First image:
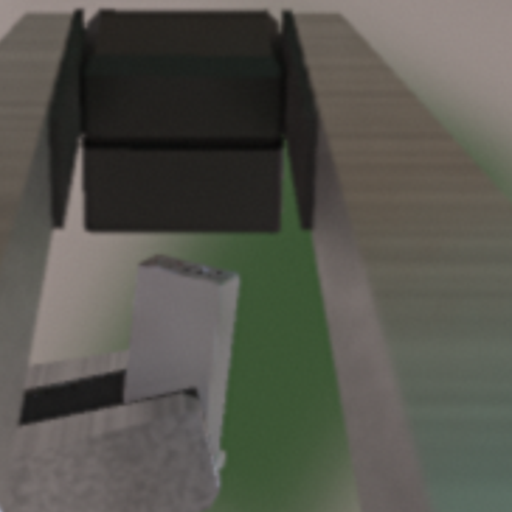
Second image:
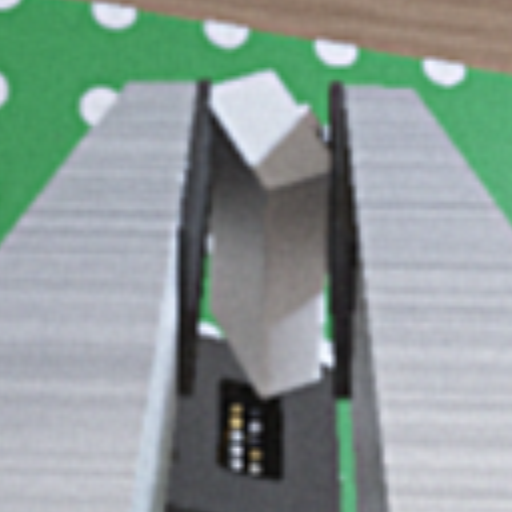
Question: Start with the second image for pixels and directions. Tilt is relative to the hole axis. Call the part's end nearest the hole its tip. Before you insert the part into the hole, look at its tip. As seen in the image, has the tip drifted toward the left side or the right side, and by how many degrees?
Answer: The right side, 14.5 degrees
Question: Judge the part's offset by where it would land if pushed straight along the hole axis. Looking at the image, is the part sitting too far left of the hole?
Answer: Yes
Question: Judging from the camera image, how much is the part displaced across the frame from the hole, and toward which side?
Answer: 2 mm toward the left
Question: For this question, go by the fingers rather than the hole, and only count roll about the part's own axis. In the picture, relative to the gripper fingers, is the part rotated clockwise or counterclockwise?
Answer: It's rotated counterclockwise.
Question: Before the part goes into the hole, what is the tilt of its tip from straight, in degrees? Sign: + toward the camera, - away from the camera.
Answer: -10.8°
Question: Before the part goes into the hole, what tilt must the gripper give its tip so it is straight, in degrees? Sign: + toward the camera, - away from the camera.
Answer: +10.8°
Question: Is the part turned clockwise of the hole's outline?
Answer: No.
